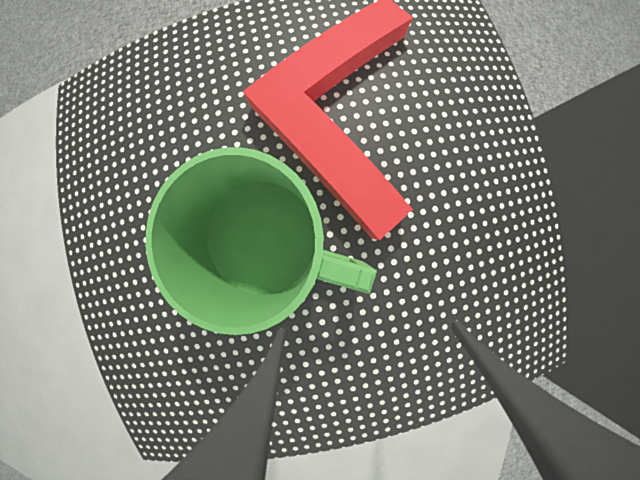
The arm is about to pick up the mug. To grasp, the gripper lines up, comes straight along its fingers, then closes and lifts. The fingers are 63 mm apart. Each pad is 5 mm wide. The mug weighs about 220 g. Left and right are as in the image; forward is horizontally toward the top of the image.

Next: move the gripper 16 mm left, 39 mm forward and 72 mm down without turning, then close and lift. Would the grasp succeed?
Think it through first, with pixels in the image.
Open fingertips: (271, 227) and (378, 226)
Their height above the table: 36 mm
Way in: clear.
The fingers overlap it by 48 mm from their tips.
Width at the pads: 4 mm
Once gripped, the pads press on it about 5° from head-on.
Weight: about 220 g
Center of mass: (259, 242)
The pads can hold that.
Answer: Yes
